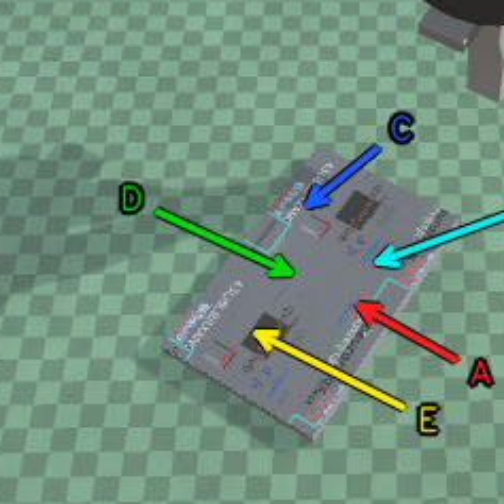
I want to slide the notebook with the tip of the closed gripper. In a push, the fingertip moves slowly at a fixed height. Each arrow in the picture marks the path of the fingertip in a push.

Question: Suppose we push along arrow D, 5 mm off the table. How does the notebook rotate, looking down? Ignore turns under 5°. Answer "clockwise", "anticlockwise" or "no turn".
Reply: no turn
